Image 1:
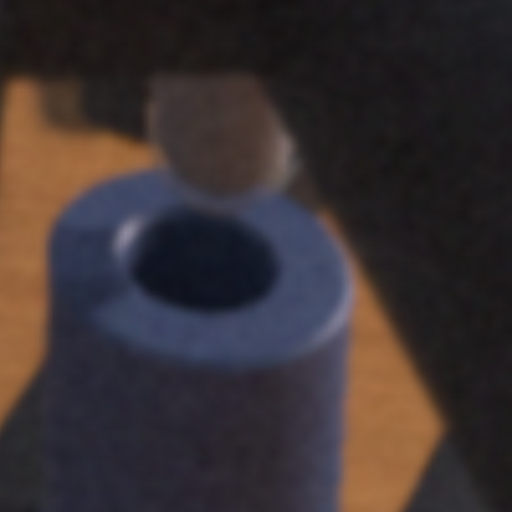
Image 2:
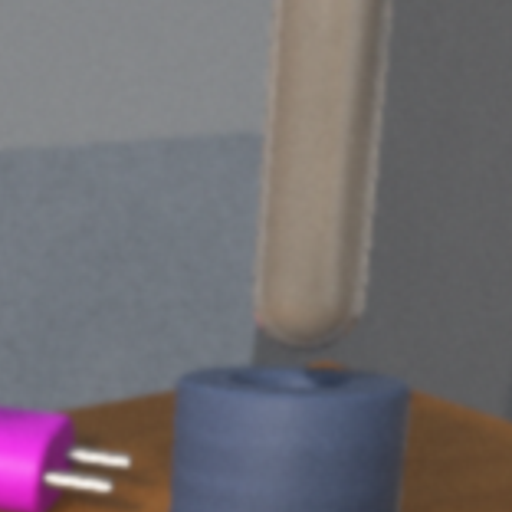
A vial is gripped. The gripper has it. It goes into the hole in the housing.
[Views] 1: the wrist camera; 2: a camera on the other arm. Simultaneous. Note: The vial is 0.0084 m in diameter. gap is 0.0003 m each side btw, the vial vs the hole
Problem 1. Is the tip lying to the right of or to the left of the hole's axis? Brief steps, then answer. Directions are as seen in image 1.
Tip at (215, 198), hole at (197, 257)
Gap along the axis ≈ 2.6 mm
Pushed straight in, it lands at (214, 235)
Its miss has a component of 15.6 px to the right
Scale that way ≈ 16.63 px/mm
Offset = 15.6 / 16.63 = 0.9 mm
=> Right
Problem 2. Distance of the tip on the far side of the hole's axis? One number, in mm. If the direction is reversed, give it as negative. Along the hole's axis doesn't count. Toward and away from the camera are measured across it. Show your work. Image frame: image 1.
Image 1: tip at (215, 198), hole at (197, 257)
Image 2: tip at (303, 350), hole at (292, 379)
Let g be the gap along the axis, d the offset away from image 1's camera, and s the offset to the right in image 1
s ≈ 0.9 mm
In image 1 it looks 3.5 mm out along the axis: 0.79 g + 0.61 d = 3.5
In image 2 it looks 2.3 mm out along the axis: 0.99 g - 0.1 d - 0.08 s = 2.3
Solving: g = 2.6 mm, d = 2.3 mm
=> 2.3
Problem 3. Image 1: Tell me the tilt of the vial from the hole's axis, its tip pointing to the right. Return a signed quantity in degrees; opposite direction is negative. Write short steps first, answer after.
Tip at (215, 198)
10 mm back along its center line: (221, 57)
If it were straight, that would be at (221, 57)
The difference has a component of 0.0 px to the right
At about 16.88 px/mm, that's 0.0 / 16.88 = 0.0 mm
Its back end leans asin(0.0 / 10) = 0° that way
=> 0
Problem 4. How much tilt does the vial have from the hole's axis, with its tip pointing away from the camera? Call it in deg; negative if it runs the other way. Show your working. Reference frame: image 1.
If it were straight, the vial would be seen about 54° from end-on
It's seen about 54° from end-on
Its back end leans 54 - 54 = 0°
=> 0
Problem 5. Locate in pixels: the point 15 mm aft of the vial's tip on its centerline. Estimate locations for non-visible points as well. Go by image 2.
(319, 150)
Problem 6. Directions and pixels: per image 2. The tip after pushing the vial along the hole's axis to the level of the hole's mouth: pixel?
(300, 383)
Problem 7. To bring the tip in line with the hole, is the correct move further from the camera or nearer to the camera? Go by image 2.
Further
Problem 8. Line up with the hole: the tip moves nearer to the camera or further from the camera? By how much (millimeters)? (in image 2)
2.5 mm further
